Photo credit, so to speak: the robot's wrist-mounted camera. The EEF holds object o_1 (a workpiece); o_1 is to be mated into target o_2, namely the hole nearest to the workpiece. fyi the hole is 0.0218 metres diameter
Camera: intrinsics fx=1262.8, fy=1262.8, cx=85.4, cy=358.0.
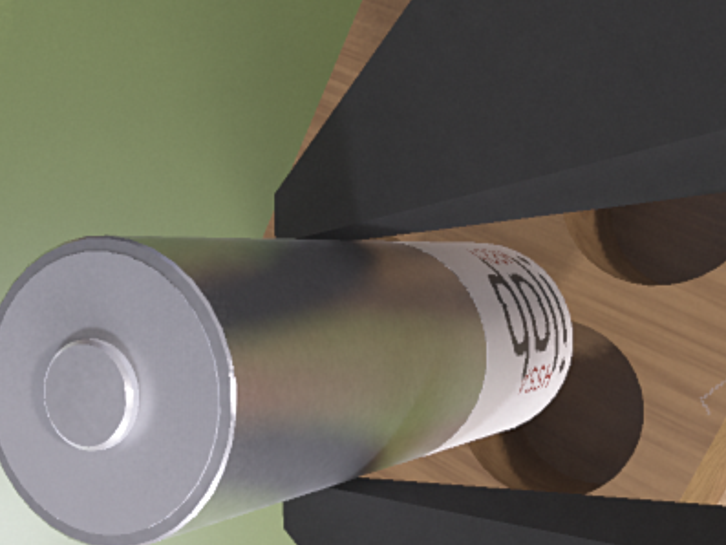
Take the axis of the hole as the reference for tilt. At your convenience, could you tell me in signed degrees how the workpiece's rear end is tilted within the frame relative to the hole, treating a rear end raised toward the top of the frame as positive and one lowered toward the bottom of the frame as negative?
-3°

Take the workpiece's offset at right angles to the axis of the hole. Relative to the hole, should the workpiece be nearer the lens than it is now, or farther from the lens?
Nearer

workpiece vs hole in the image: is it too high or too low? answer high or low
high
